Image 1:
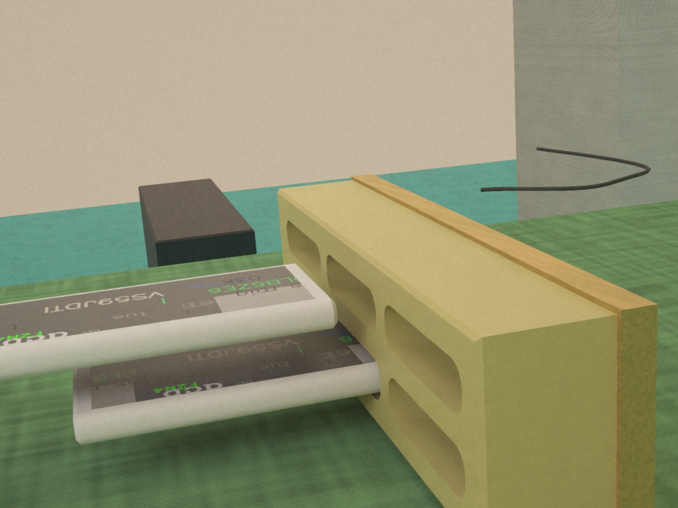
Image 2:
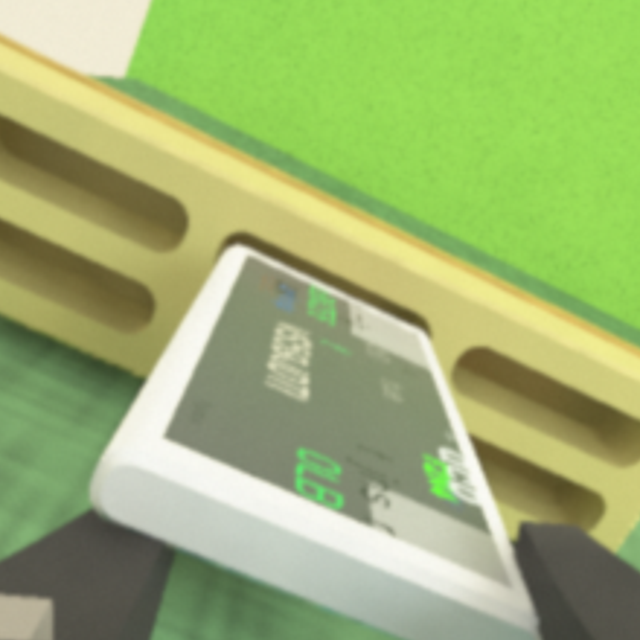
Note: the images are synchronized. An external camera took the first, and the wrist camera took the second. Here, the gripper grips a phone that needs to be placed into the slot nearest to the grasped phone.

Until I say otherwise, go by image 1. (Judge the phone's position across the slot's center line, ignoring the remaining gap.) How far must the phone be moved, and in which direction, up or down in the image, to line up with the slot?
0.8 mm down
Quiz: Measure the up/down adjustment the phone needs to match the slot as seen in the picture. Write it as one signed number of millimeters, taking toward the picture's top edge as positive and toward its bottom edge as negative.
-0.8 mm
